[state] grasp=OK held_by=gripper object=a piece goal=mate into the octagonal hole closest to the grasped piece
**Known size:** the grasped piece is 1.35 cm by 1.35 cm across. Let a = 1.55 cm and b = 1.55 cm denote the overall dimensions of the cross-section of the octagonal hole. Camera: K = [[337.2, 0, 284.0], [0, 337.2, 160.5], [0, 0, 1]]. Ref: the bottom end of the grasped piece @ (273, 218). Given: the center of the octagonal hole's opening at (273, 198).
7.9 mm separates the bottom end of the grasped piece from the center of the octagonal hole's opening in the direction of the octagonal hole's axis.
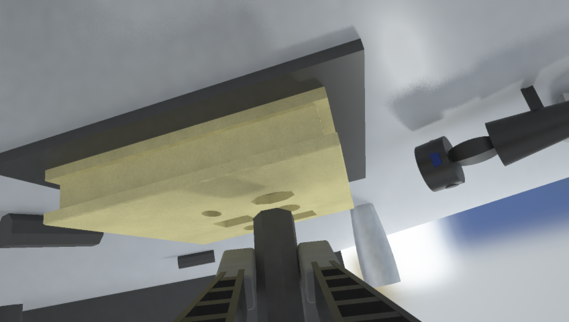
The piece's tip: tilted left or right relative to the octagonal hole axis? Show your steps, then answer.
Tip at (273, 218)
30 mm back along its center line: (281, 307)
If it were straight, that would be at (291, 309)
The difference has a component of 8.4 px left
At about 3.24 px/mm, that's 8.4 / 3.24 = 2.6 mm
Its tail end leans asin(2.6 / 30) = 5° that way, so its tip points right
So: right
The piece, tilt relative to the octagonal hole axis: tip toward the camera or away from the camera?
away
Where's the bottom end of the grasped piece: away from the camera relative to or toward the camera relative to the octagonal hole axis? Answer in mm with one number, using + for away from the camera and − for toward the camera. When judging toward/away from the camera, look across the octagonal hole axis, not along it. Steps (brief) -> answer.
Tip at (273, 218), octagonal hole at (273, 198)
Gap along the axis ≈ 7.9 mm
Pushed straight in, it lands at (269, 196)
Its miss has a component of 2.2 px toward the camera
Scale that way ≈ 0.66 px/mm
Offset = 2.2 / 0.66 = 3.3 mm
So: -3.3
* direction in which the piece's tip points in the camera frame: [-0.10, -0.78, 0.62]
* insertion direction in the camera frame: [-0.20, -0.92, 0.33]
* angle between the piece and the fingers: 45°
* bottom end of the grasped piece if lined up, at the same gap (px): (277, 219)
